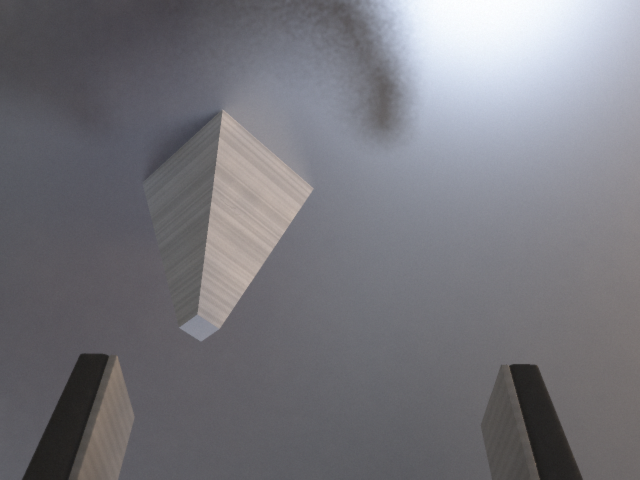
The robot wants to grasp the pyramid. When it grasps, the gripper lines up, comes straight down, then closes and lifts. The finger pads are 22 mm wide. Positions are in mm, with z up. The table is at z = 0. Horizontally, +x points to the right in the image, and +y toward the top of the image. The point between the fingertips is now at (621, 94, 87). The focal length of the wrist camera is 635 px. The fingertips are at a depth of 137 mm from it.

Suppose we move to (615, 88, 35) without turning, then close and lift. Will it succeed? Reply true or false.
true

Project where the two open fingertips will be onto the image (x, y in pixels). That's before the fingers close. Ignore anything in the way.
(154, 247) and (429, 254)

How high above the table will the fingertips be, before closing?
35 mm

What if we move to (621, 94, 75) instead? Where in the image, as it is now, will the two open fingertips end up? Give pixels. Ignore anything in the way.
(139, 343) and (479, 352)

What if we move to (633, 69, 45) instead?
(220, 320) and (488, 327)

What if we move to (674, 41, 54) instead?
(358, 404) and (609, 411)

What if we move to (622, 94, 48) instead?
(166, 264) and (465, 272)
